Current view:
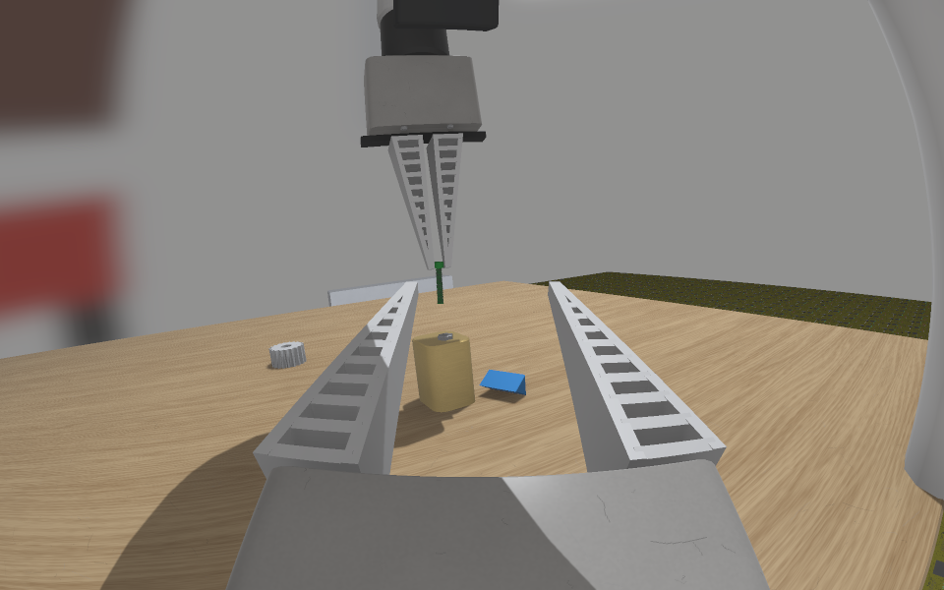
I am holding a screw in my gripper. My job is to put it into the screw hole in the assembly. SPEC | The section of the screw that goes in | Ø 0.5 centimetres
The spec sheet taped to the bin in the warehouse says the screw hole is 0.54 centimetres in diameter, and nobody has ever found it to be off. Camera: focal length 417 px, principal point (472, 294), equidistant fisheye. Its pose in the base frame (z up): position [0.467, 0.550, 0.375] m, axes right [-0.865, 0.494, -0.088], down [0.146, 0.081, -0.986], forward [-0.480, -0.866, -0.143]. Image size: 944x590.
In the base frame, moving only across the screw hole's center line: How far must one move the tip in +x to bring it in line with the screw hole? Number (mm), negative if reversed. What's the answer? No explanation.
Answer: +3

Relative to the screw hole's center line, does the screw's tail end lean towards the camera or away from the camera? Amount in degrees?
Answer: 0 degrees

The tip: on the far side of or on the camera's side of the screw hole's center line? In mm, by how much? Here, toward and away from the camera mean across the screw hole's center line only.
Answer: Can't tell exactly from this view: somewhere between 5 mm to the far side and 19 mm to the far side. A closer look or another angle would help.

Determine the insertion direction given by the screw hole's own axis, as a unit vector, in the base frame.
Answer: [0.00, 0.00, -1.00]

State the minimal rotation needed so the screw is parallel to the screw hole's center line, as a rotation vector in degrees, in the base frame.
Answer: [1, 2, 0]

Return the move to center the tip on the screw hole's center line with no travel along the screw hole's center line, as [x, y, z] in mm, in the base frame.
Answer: [2.6, 8.0, 0.0]

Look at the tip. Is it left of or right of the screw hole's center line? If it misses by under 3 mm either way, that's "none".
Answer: none

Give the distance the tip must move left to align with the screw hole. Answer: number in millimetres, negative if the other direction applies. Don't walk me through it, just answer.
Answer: -1

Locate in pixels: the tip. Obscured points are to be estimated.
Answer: (440, 303)

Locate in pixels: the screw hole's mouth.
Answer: (445, 334)

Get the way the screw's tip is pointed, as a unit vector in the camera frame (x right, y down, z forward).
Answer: [0.04, 0.99, 0.14]

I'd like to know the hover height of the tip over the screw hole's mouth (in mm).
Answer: 22

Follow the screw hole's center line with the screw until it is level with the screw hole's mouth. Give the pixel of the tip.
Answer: (443, 332)

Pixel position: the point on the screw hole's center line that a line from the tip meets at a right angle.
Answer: (442, 305)

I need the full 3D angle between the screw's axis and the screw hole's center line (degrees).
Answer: 3
